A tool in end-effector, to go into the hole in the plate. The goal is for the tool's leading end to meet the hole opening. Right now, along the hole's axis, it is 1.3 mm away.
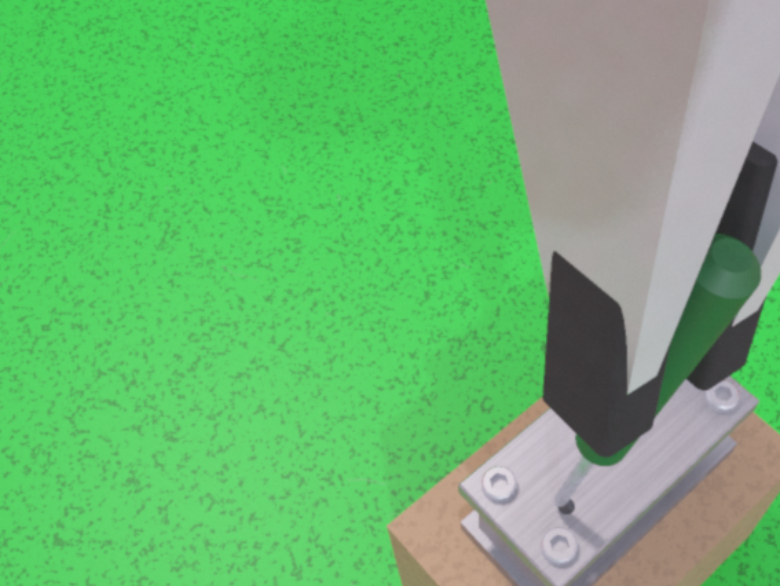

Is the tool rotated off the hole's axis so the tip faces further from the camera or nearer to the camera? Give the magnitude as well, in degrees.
0°
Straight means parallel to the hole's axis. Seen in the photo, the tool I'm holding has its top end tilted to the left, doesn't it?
No
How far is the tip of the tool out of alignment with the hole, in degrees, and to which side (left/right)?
10 degrees, left
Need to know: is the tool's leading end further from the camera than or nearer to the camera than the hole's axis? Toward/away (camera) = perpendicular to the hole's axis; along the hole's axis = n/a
Nearer
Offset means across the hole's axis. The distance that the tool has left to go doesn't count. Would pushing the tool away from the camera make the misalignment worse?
No
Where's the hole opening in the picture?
(566, 506)
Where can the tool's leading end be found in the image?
(556, 505)
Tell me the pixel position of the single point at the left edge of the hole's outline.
(557, 504)
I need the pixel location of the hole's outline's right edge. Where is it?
(575, 508)
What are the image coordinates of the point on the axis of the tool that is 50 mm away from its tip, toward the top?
(638, 388)
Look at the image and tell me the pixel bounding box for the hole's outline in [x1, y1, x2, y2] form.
[557, 497, 575, 514]
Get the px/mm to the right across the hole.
5.4
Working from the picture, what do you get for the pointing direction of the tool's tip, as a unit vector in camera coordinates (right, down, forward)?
[-0.16, 0.51, 0.85]
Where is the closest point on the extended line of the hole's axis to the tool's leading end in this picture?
(566, 503)
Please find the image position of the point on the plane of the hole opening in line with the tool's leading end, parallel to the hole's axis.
(555, 508)
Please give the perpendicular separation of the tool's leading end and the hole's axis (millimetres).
2.0 mm
